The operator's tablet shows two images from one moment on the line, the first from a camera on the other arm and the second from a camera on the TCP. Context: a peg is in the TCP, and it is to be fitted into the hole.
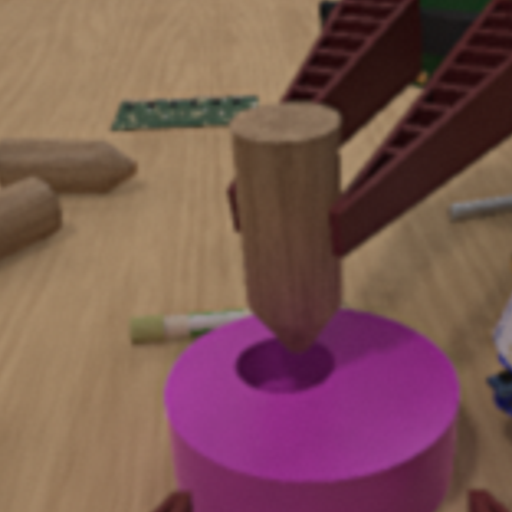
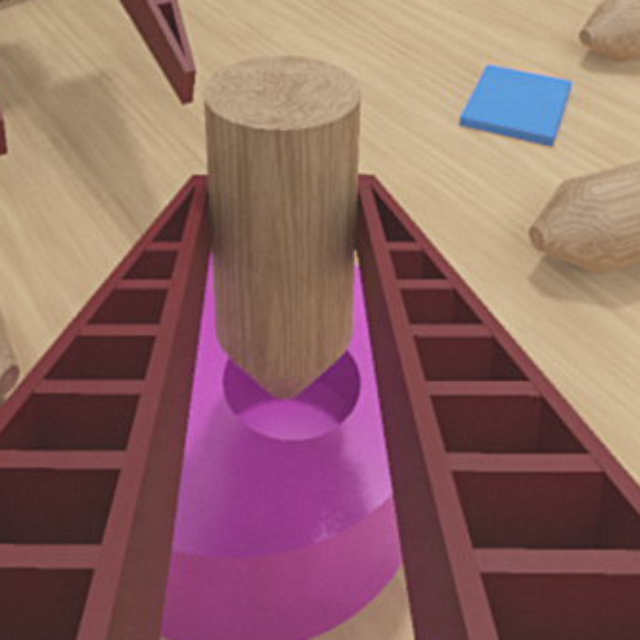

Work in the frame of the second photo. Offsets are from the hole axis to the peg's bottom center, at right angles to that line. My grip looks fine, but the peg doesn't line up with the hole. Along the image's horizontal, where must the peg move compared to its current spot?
To the right of it.

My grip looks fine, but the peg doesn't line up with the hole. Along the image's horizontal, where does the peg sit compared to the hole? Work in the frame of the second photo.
To the left of it.

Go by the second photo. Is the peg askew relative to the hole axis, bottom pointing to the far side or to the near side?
near side

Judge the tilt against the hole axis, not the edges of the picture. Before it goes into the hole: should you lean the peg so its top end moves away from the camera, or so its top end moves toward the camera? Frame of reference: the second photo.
toward

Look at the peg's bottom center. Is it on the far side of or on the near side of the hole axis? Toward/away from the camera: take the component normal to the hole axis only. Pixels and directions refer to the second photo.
near side
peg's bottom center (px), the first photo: (298, 346)
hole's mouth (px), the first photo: (285, 363)
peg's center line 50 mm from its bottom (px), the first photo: (288, 192)
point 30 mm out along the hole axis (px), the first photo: (281, 274)
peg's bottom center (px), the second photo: (284, 385)
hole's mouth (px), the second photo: (291, 378)
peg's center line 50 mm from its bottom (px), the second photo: (282, 182)
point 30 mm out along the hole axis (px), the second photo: (291, 270)
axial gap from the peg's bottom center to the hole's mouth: 3.8 mm
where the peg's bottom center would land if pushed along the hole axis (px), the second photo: (284, 398)
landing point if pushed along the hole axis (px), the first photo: (298, 356)

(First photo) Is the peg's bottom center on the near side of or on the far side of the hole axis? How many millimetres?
far side, 3.5 mm

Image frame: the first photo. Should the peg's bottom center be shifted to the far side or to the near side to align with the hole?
near side
